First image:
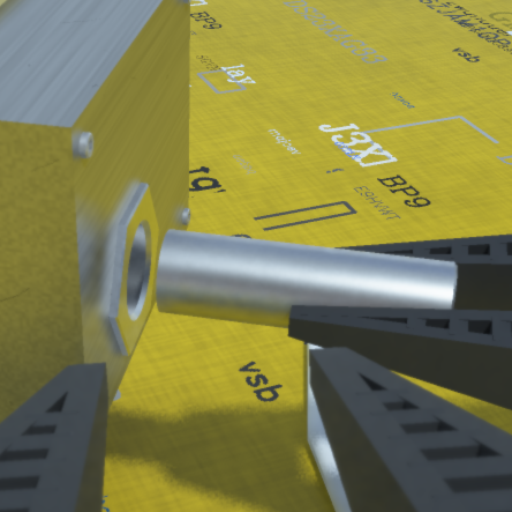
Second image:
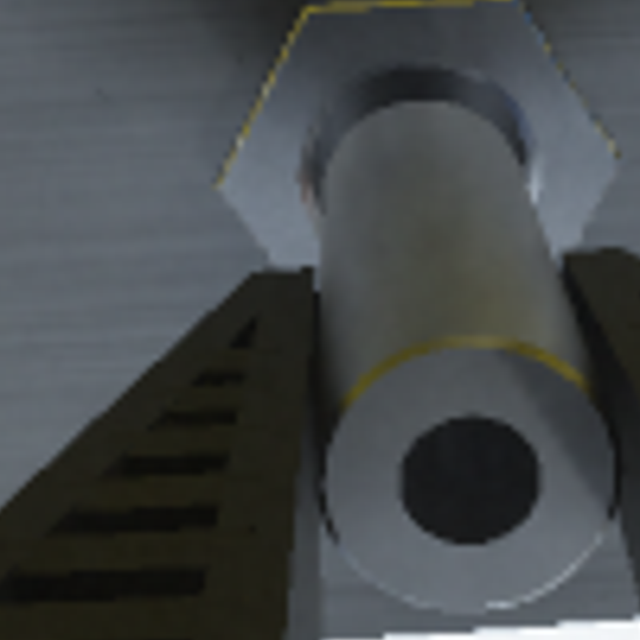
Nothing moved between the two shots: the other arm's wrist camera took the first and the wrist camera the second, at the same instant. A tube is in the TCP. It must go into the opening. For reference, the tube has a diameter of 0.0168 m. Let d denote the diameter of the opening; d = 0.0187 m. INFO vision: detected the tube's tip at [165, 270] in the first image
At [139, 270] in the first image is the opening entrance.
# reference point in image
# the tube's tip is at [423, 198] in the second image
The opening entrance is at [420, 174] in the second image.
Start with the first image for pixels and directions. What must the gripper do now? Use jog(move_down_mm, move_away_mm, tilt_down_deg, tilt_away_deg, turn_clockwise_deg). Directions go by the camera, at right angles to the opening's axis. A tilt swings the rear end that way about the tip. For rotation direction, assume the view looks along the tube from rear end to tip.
jog(0.5, 0.4, 0, 0, 0)
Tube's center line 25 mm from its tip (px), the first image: [289, 285]
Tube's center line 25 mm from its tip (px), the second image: [439, 295]
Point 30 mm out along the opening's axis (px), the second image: [438, 286]
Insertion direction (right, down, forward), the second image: [-0.06, -0.26, 0.96]
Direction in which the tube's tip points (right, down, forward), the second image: [-0.06, -0.26, 0.96]
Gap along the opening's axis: 5.4 mm
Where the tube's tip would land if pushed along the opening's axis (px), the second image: [420, 181]
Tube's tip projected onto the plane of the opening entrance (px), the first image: [139, 267]
